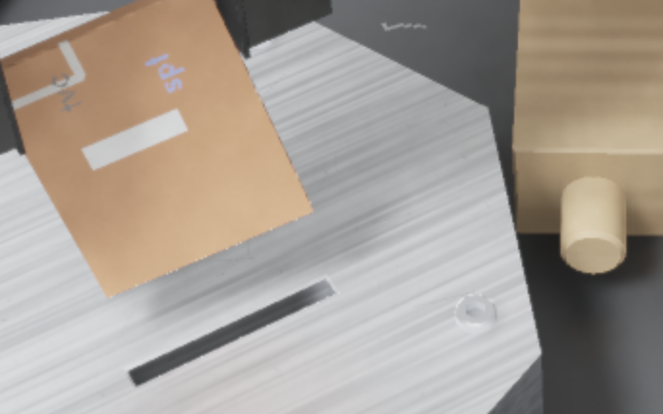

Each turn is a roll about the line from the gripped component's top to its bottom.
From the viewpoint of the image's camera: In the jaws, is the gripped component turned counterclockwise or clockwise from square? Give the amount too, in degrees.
Clockwise, 14.8°
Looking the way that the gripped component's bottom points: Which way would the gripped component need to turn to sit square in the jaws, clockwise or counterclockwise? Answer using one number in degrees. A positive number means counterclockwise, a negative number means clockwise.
14.8
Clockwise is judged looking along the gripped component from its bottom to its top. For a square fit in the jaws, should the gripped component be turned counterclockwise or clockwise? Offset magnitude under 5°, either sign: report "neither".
Clockwise
